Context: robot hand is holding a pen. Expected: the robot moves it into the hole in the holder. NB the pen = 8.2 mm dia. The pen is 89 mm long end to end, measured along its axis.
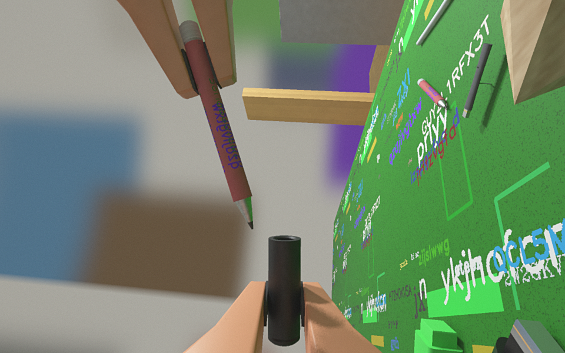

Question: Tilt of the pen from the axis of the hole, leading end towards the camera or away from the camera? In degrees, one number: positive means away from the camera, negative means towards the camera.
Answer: -1

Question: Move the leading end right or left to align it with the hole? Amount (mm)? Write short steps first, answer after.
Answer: Leading end at [252, 229], hole at [284, 238]
Gap along the axis ≈ 3.9 mm
Pushed straight in, it lands at [252, 238]
Its miss has a component of 32.3 px left
Scale that way ≈ 2.42 px/mm
Offset = 32.3 / 2.42 = 13.3 mm
Answer: 13.3 mm right

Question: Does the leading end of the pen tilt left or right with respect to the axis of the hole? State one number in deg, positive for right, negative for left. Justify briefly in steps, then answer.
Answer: Leading end at [252, 229]
50 mm back along its center line: [216, 113]
If it were straight, that would be at [253, 108]
The difference has a component of 37.8 px left
At about 2.43 px/mm, that's 37.8 / 2.43 = 15.6 mm
Its tail end leans asin(15.6 / 50) = 18° that way, so its leading end points right
Answer: 18
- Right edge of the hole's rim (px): [294, 238]
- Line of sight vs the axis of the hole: 80 deg
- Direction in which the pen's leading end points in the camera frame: [0.30, 0.95, -0.02]
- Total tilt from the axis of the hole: 18 deg
